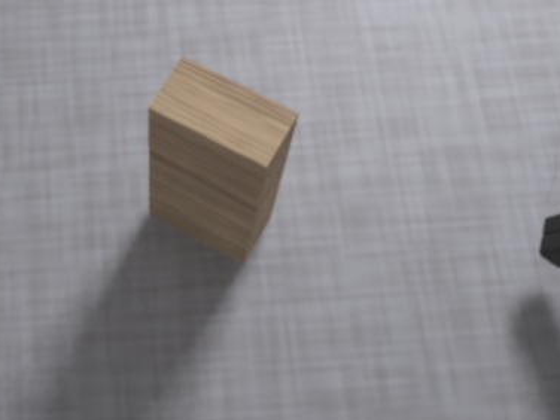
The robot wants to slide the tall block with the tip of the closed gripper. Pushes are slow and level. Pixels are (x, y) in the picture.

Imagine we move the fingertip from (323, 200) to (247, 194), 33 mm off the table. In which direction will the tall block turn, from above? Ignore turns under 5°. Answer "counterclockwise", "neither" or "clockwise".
neither
